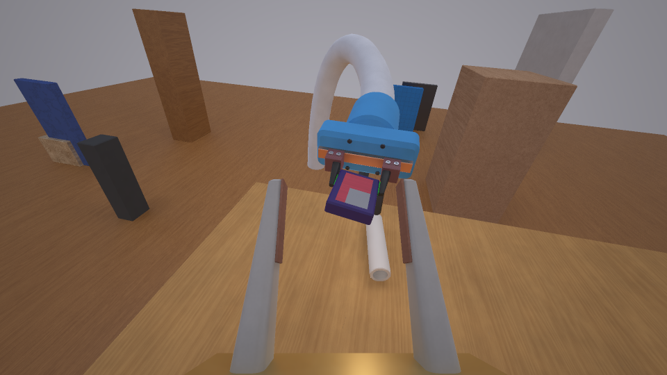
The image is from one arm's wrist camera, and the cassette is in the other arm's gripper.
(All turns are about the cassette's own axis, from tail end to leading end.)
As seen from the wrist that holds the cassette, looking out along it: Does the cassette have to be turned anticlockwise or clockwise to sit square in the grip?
clockwise
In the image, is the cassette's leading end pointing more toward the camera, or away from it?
toward
